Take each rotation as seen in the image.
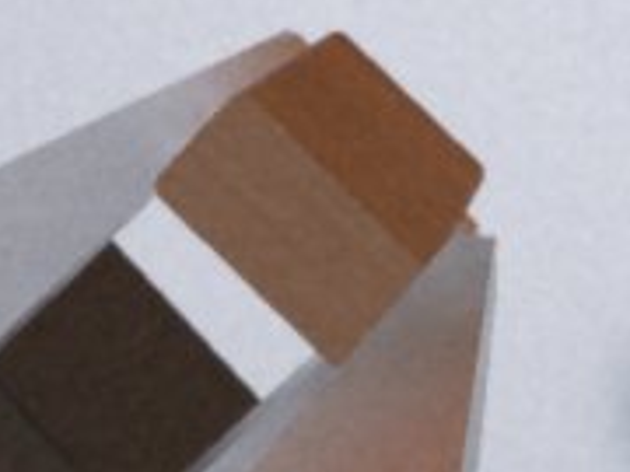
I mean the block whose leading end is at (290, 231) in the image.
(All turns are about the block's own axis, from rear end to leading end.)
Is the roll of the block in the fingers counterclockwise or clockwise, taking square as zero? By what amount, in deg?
Counterclockwise, 3 degrees
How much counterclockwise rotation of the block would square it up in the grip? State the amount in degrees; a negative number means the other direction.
-3
